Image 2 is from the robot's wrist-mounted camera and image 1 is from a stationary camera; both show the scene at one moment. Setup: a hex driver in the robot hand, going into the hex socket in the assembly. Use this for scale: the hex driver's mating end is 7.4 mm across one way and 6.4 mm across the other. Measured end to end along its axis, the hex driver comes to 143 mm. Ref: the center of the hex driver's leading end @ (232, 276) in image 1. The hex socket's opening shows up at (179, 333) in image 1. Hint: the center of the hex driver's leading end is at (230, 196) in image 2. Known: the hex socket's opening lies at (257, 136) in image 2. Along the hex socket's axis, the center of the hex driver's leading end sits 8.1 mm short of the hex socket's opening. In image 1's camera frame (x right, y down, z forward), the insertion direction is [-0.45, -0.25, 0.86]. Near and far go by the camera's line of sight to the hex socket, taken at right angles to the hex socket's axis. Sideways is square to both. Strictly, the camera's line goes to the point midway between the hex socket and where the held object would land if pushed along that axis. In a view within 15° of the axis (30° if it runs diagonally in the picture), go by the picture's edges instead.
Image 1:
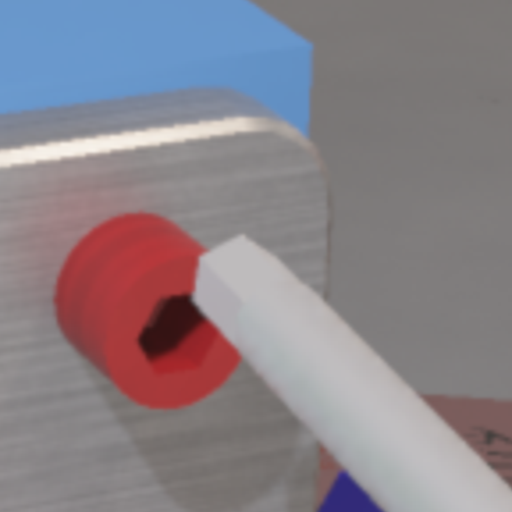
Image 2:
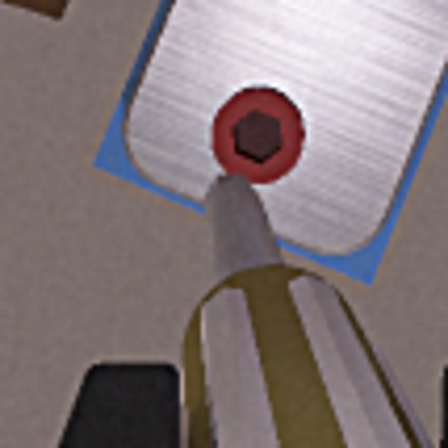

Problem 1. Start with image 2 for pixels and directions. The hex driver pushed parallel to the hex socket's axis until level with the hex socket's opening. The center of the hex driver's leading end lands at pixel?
(233, 190)
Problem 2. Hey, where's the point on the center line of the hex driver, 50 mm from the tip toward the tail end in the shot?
(251, 276)
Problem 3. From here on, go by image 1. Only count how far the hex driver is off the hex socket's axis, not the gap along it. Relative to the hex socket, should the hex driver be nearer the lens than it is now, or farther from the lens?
Farther
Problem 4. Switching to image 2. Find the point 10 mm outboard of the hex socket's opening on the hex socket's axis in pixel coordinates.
(255, 142)
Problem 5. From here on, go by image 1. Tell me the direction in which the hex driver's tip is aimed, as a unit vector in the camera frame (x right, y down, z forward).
[-0.35, -0.25, 0.90]
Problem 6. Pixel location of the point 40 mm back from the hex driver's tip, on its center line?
(438, 491)
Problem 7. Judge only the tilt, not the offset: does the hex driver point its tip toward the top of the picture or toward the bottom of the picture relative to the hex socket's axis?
up
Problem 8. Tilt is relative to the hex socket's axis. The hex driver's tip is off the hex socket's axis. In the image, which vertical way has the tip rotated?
Up
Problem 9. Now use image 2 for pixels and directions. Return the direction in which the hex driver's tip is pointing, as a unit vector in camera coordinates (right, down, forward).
[-0.06, 0.07, 1.00]
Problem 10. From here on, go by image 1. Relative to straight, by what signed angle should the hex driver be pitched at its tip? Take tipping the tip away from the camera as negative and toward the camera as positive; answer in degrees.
+5°
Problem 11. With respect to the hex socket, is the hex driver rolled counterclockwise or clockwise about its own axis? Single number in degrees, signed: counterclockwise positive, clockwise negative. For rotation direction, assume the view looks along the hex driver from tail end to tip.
+23
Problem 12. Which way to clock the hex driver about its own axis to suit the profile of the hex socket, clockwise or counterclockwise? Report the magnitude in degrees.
clockwise, 23 degrees
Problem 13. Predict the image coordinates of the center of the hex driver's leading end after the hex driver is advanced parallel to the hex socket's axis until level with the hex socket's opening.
(186, 239)
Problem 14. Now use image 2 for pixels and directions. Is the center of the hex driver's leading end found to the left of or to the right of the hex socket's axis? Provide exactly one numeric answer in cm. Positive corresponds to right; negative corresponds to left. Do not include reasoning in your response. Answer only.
-0.3
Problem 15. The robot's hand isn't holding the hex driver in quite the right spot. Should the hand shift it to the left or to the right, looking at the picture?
It should shift it to the right.
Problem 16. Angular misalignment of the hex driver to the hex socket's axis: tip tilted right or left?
left
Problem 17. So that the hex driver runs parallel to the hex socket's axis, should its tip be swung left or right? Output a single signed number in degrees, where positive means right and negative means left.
+5
